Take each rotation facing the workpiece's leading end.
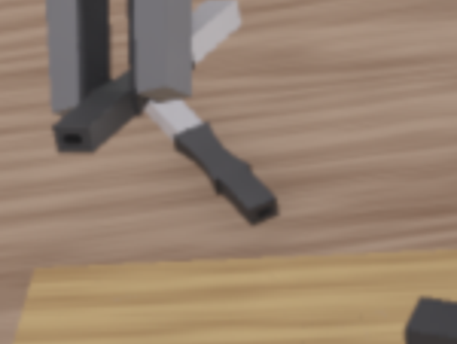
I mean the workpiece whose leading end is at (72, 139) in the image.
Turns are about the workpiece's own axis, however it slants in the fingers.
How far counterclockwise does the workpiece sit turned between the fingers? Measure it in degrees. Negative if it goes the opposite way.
-11
